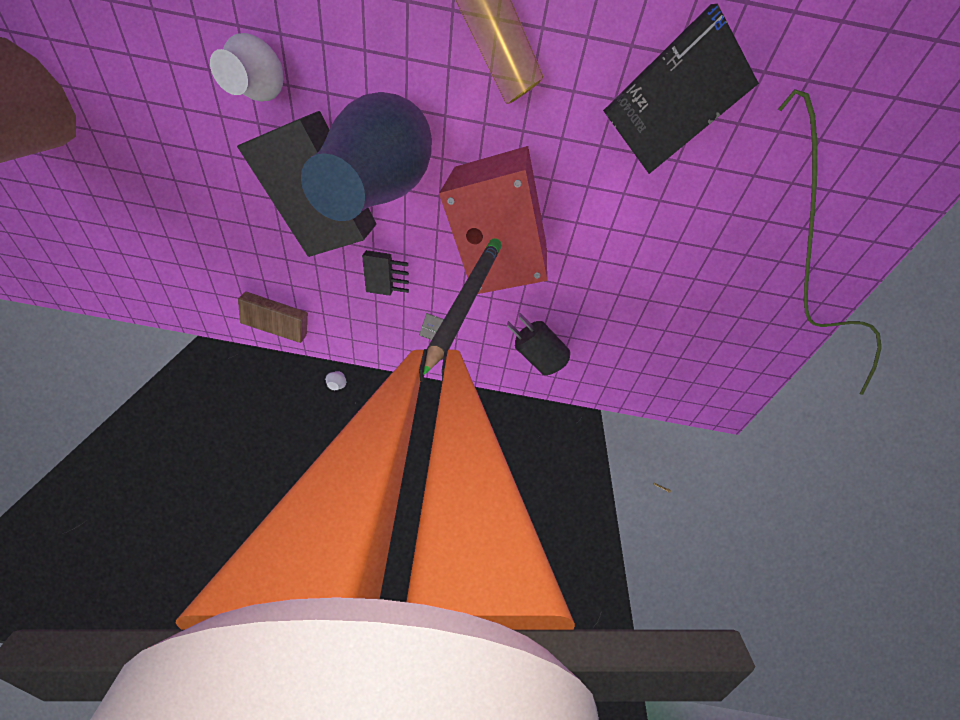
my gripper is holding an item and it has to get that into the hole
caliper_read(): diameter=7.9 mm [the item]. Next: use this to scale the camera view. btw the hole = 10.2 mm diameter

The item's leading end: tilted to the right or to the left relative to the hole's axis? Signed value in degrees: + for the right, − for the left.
8
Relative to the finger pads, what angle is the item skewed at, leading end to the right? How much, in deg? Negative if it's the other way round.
14
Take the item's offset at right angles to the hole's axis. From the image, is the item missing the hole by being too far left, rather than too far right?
No
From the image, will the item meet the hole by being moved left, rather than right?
Yes
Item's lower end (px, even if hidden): (495, 244)
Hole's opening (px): (474, 236)
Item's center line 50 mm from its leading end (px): (472, 285)
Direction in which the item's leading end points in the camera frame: [0.24, -0.63, 0.74]
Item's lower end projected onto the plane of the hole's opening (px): (496, 238)
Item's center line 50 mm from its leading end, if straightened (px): (486, 287)
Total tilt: 8 degrees
